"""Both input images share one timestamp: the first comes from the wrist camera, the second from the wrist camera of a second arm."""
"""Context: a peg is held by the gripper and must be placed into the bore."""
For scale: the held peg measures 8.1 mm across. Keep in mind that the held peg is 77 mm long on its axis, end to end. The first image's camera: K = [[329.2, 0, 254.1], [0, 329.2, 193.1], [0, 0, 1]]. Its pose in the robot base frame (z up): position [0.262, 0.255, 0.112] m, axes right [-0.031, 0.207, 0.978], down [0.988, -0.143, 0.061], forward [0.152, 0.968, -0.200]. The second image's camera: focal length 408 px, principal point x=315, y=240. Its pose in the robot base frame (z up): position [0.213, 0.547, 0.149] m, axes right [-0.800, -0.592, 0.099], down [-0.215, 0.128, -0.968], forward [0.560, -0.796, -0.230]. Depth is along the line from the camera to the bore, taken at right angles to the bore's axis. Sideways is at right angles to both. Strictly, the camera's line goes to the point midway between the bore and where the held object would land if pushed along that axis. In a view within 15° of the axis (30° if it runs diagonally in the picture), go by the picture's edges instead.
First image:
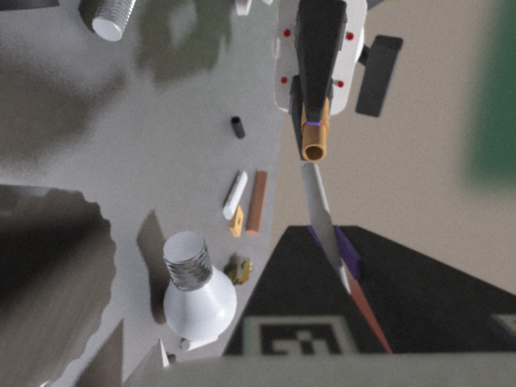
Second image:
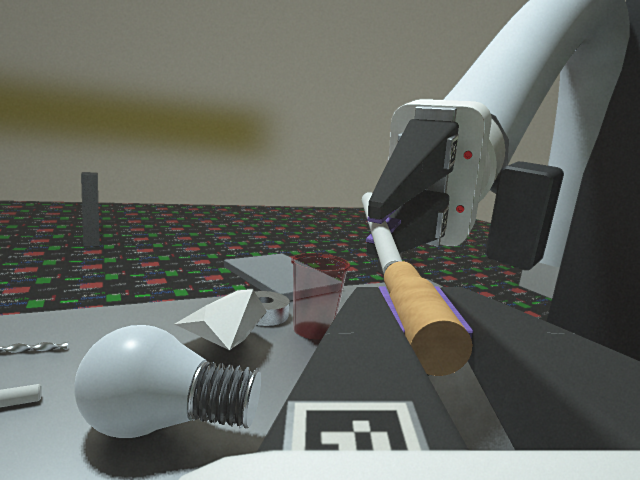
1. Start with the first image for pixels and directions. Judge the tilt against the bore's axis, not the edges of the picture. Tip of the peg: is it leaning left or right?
Left.
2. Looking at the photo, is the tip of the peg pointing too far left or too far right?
It's pointing too far left.
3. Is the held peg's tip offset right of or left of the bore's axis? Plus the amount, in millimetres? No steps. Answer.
Left, 2.0 mm
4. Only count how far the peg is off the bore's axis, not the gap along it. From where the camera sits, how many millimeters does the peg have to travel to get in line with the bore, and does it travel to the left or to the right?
2.0 mm, to the right
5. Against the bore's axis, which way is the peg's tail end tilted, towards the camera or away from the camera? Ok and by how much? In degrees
Away, 1°
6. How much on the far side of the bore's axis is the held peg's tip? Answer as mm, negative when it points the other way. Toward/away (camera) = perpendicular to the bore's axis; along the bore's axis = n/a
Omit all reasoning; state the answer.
-0.4
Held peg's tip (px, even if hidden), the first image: x=308, y=168
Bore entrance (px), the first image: x=313, y=153
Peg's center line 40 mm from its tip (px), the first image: x=324, y=238
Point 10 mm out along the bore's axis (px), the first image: x=313, y=166
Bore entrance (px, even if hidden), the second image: x=400, y=276
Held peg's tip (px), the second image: x=394, y=271
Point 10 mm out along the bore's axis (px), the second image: x=394, y=267
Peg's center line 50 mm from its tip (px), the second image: x=375, y=218
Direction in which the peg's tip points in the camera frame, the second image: [0.01, 0.44, -0.90]
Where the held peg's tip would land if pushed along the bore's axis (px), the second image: x=400, y=282
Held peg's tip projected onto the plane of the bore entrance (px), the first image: x=309, y=152
